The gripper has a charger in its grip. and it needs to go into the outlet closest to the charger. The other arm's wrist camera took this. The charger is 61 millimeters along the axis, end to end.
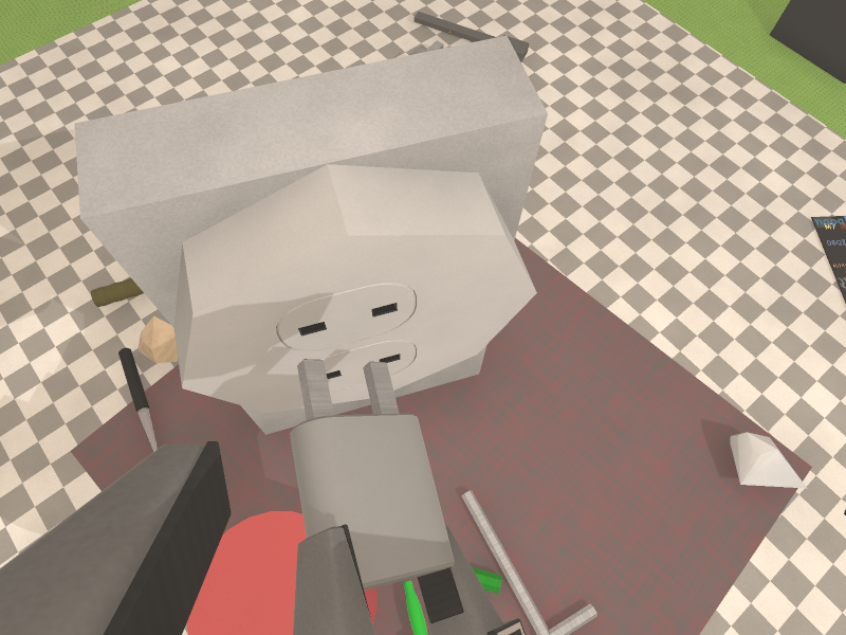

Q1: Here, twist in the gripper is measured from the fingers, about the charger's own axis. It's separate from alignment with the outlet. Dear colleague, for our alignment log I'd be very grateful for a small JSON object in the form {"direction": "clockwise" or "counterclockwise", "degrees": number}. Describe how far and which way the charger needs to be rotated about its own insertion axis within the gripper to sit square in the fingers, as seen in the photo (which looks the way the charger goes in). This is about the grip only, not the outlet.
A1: {"direction": "clockwise", "degrees": 20}
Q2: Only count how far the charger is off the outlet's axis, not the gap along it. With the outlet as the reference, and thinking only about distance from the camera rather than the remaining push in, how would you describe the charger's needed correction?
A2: Closer to the camera
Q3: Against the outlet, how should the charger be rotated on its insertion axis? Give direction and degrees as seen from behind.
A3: Anticlockwise 36°
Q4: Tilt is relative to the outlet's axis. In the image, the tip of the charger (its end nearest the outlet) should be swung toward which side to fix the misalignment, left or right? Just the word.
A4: left
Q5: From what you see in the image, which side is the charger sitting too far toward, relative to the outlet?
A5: The left
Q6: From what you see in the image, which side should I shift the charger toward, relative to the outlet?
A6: The right
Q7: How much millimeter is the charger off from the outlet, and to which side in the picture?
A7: 4.8 mm to the left
